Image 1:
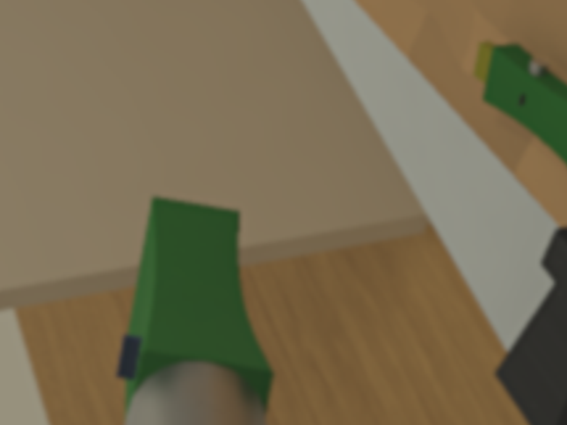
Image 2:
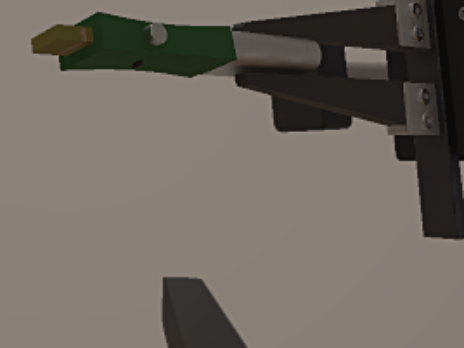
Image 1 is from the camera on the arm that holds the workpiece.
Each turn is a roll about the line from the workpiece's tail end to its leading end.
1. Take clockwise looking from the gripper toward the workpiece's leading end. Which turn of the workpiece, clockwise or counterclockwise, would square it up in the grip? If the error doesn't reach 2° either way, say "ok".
counterclockwise

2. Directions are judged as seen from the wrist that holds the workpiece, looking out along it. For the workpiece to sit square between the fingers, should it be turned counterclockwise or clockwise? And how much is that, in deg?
10.4° counterclockwise

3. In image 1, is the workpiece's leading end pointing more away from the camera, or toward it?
away
